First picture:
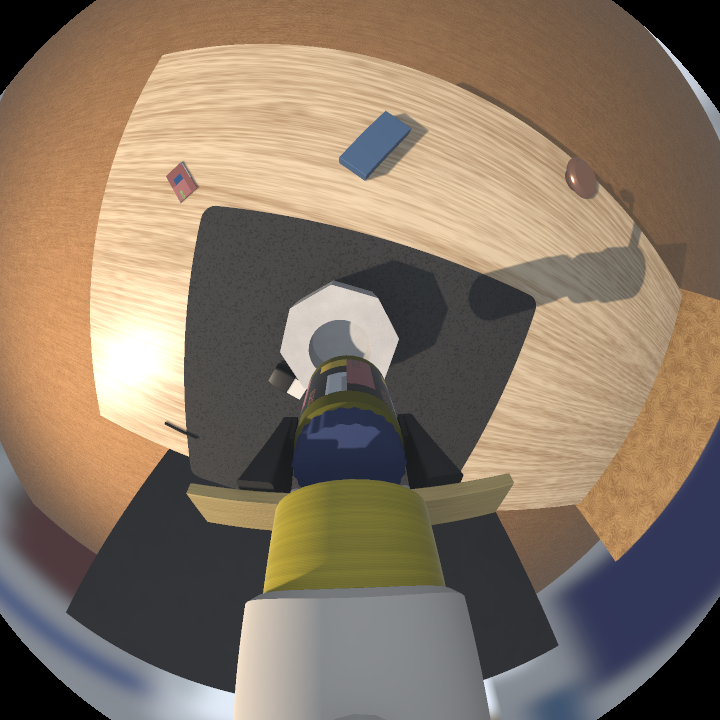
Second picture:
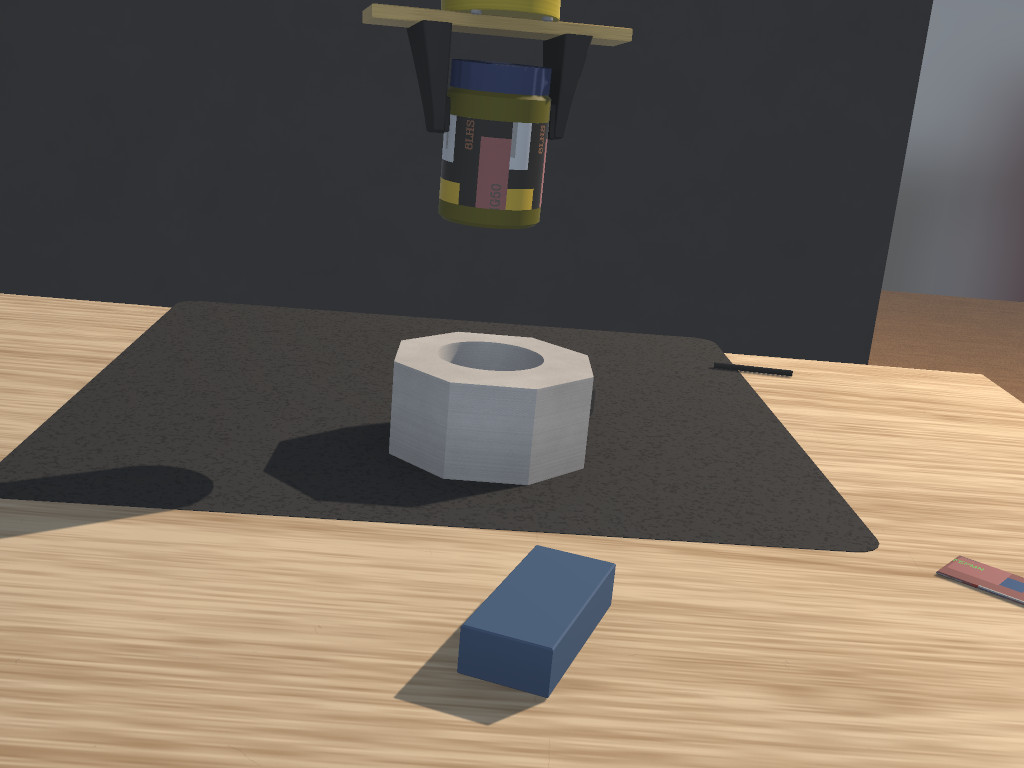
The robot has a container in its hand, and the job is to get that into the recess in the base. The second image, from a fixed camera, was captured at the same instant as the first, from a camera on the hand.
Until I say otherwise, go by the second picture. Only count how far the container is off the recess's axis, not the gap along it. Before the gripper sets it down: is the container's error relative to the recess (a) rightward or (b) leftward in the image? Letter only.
b
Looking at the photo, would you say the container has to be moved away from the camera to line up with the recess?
No
